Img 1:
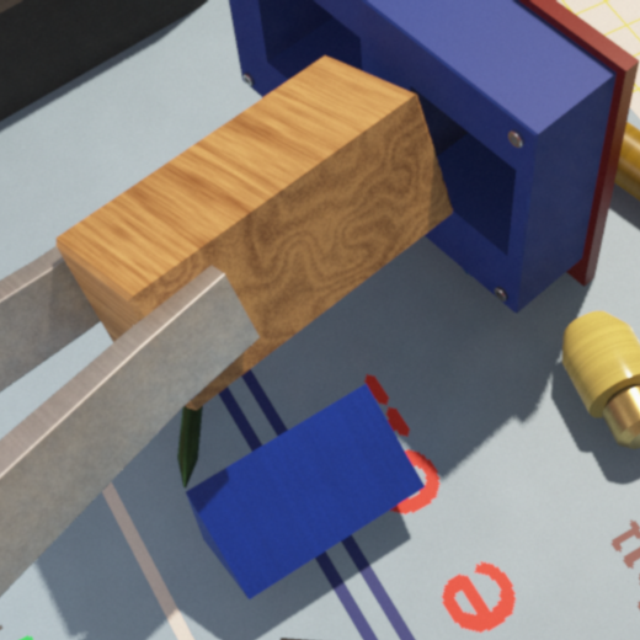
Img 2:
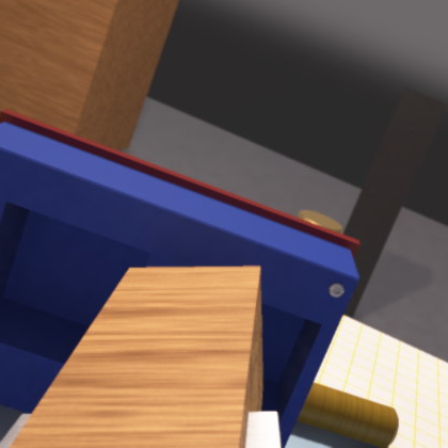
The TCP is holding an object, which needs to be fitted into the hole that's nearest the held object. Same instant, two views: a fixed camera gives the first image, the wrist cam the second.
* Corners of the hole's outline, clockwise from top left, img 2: (206, 283), (322, 324), (277, 426), (165, 388)
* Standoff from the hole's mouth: 9 mm
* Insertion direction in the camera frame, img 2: [-0.02, -0.24, 0.97]
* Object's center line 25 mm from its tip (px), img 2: (185, 368)
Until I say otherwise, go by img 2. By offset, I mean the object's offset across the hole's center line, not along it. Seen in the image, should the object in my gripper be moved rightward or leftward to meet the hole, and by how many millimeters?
Rightward, 15 mm
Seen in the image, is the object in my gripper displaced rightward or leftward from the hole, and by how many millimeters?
Leftward, 15 mm
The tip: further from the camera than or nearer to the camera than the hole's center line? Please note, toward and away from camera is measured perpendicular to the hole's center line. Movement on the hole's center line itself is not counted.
Nearer
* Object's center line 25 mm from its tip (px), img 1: (319, 184)
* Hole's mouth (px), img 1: (460, 173)
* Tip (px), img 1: (392, 132)
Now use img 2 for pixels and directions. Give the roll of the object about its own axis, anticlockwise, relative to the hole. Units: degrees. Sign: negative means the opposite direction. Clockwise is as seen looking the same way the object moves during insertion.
+22
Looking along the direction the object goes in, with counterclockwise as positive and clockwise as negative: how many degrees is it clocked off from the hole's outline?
22°
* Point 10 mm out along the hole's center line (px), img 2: (241, 373)
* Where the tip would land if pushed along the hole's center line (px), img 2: (201, 313)
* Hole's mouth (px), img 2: (243, 356)
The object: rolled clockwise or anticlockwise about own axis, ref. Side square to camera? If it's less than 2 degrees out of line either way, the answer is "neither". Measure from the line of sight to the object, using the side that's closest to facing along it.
Anticlockwise
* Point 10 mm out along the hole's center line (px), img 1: (433, 194)
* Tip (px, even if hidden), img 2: (198, 325)
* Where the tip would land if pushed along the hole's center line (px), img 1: (416, 114)
